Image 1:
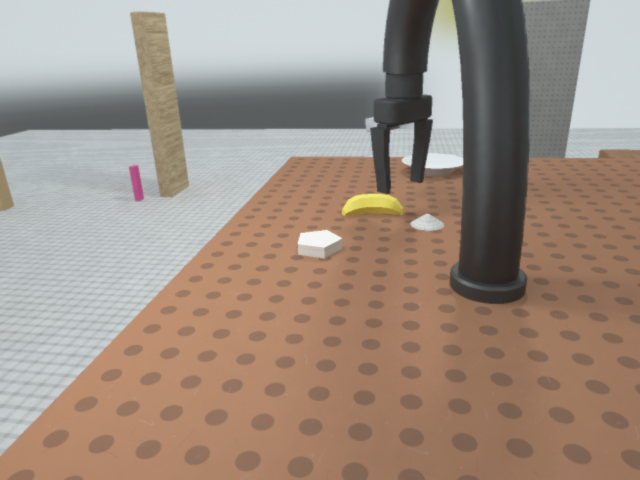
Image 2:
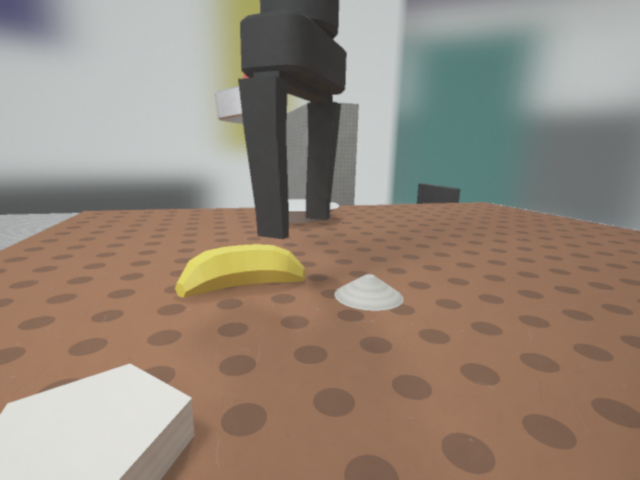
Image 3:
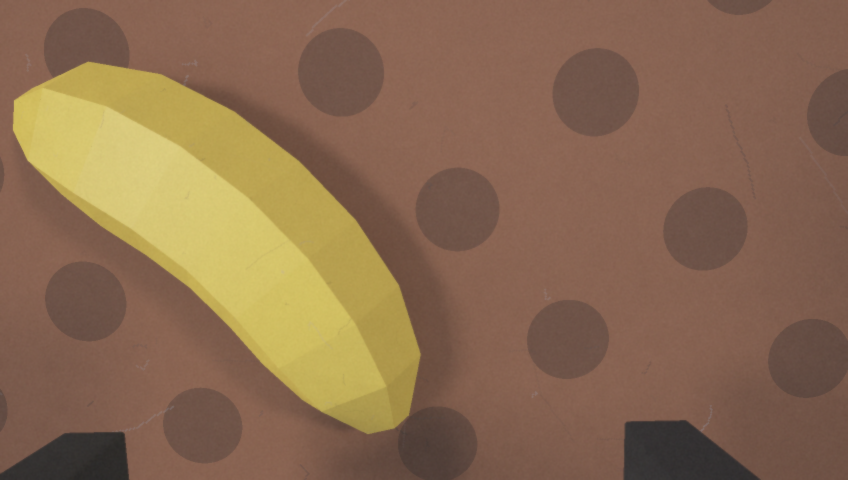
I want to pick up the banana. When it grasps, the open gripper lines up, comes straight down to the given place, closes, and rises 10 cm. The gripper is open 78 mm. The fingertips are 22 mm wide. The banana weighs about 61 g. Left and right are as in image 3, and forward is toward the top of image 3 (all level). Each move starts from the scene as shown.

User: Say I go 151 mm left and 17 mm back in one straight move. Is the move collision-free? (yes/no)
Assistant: yes

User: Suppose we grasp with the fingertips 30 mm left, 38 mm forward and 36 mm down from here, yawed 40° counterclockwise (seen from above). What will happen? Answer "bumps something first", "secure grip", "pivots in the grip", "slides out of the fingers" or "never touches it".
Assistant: secure grip

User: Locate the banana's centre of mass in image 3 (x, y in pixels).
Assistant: [235, 236]
